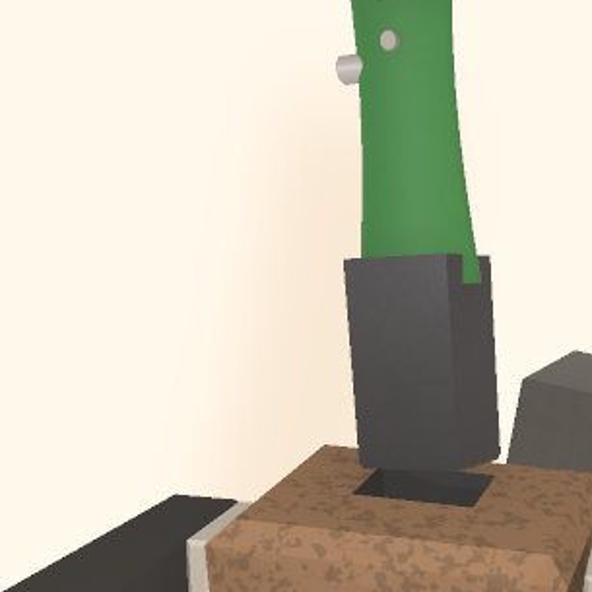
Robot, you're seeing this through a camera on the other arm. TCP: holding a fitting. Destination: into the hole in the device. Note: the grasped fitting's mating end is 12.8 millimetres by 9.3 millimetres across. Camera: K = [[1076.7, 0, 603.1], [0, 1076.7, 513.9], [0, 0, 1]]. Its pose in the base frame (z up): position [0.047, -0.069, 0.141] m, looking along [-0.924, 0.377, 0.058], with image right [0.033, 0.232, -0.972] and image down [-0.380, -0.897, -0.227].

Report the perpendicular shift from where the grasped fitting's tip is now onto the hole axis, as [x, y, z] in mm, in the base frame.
[1.3, -1.4, 0.1]

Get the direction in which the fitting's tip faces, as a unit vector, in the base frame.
[-0.55, -0.80, -0.24]

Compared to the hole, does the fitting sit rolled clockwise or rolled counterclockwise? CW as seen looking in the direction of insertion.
clockwise

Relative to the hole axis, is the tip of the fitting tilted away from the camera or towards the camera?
towards

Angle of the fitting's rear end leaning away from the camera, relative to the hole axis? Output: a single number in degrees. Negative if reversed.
12

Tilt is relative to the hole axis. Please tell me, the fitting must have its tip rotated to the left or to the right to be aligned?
To the left.

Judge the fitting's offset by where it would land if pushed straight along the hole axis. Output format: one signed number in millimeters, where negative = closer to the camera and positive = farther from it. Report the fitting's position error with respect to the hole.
1.8

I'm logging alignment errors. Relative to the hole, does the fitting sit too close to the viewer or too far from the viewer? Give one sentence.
It sits too far from the viewer.

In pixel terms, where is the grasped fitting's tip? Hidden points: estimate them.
(431, 463)

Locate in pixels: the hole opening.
(425, 484)

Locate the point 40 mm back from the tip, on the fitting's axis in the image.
(406, 90)

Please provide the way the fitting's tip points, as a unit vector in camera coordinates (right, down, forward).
[0.03, 0.98, 0.19]

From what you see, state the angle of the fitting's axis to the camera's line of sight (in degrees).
82 deg

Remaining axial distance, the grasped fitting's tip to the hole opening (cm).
0.18 cm

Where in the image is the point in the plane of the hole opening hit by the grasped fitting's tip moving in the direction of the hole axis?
(431, 478)
